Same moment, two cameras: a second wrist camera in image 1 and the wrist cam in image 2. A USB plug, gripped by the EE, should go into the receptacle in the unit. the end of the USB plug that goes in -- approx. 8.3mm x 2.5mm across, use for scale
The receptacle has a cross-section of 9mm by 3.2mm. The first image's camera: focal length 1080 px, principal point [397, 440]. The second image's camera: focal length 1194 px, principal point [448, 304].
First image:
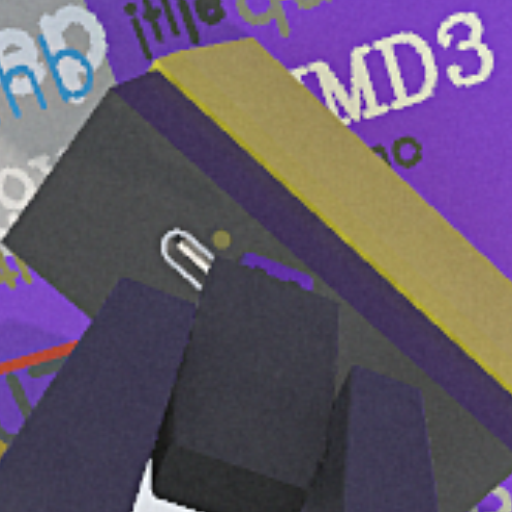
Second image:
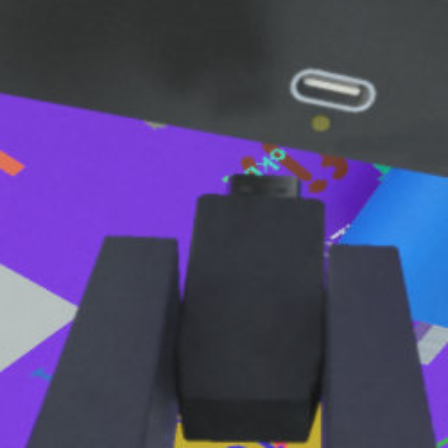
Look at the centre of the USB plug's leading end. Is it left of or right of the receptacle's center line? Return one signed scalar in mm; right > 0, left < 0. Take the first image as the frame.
10.9
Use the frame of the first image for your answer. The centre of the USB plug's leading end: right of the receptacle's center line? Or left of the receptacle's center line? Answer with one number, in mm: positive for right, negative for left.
10.9
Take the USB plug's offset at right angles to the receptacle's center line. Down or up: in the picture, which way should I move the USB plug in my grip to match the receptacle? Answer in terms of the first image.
down
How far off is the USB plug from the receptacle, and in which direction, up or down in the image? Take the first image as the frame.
2.2 mm up
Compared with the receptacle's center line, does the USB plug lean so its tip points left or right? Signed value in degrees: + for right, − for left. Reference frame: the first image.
-9
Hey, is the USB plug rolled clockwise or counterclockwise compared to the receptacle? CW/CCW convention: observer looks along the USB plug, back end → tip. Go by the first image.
Counterclockwise
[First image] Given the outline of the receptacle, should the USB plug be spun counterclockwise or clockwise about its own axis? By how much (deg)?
17° clockwise
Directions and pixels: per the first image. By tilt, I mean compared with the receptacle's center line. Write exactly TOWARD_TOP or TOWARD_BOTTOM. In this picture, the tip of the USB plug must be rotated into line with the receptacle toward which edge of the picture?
TOWARD_BOTTOM
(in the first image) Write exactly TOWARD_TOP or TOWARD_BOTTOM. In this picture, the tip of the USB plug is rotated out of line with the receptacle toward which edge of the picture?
TOWARD_TOP
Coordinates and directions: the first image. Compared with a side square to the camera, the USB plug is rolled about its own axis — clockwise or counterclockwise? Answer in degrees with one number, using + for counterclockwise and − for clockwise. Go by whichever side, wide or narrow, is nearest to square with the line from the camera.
-10
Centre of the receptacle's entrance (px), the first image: [199, 266]
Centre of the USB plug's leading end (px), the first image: [275, 272]
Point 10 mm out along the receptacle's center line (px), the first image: [169, 295]
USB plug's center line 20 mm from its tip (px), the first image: [254, 373]
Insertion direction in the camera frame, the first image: [0.16, -0.44, 0.88]
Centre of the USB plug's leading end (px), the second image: [264, 182]
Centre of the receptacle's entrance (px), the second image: [333, 90]
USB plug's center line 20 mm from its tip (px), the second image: [255, 295]
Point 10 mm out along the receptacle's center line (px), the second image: [351, 142]
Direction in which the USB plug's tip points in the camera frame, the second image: [-0.08, -0.63, 0.77]
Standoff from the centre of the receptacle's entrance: 7.6 mm
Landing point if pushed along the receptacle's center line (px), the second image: [253, 142]
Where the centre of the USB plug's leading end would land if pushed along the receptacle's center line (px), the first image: [293, 251]
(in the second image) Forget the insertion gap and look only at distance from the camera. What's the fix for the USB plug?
Move it toward the camera.
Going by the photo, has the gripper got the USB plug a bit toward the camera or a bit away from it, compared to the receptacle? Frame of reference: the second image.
A bit away from the camera, 3.9 mm.
